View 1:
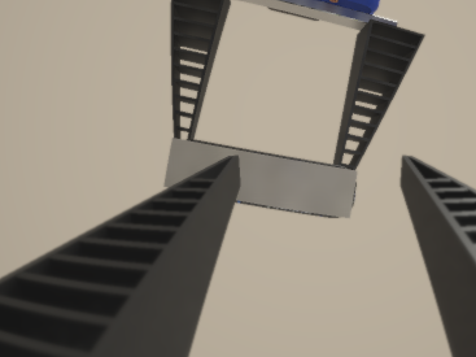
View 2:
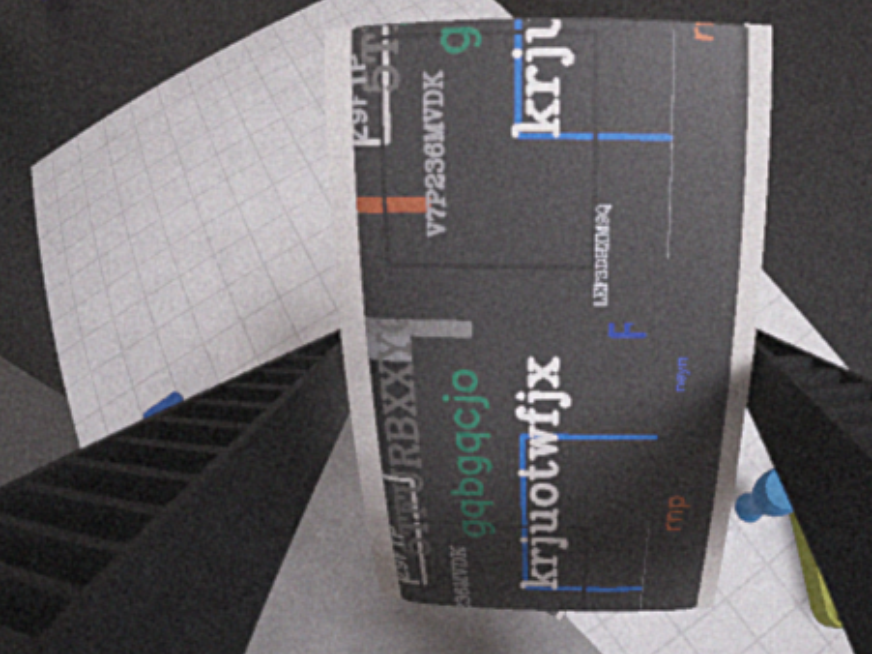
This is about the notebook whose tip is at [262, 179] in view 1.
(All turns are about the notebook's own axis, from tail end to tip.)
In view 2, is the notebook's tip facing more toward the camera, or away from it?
Away
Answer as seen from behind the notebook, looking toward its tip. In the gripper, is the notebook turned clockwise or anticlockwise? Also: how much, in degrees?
2.4° clockwise
